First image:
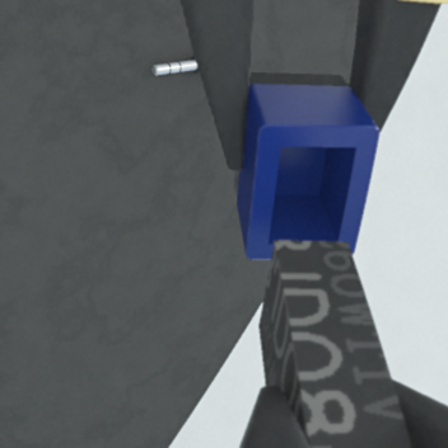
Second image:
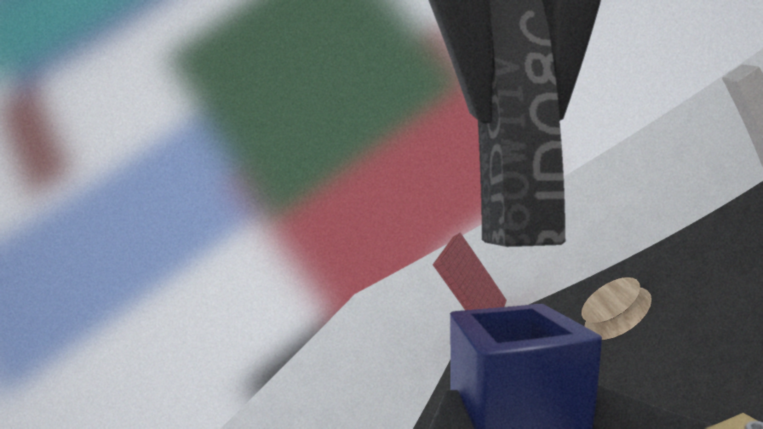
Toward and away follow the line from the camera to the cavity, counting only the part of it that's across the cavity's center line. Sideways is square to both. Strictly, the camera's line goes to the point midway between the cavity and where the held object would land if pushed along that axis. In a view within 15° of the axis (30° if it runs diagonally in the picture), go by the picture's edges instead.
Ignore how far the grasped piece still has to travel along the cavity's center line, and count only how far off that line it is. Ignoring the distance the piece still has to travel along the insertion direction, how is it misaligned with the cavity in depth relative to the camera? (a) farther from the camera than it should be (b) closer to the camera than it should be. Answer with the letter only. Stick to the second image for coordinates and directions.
a
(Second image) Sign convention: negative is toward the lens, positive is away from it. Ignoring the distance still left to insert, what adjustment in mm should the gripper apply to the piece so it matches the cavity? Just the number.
-12.9
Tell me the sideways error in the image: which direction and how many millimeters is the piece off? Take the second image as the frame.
Right, 1.0 mm
